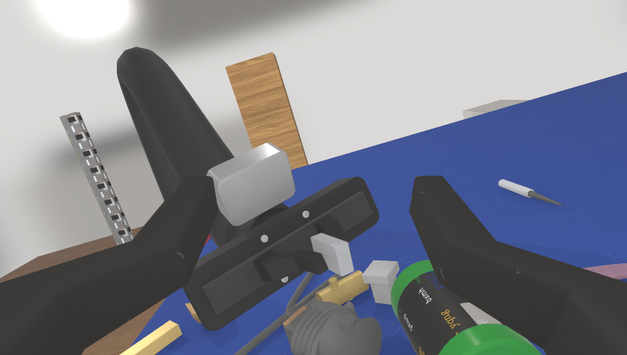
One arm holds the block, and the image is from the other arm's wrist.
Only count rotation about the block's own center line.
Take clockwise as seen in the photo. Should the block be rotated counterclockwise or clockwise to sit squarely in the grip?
counterclockwise
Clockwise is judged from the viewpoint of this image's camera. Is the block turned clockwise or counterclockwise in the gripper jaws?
clockwise
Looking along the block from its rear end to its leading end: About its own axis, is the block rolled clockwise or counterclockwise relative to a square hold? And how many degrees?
counterclockwise, 10 deg
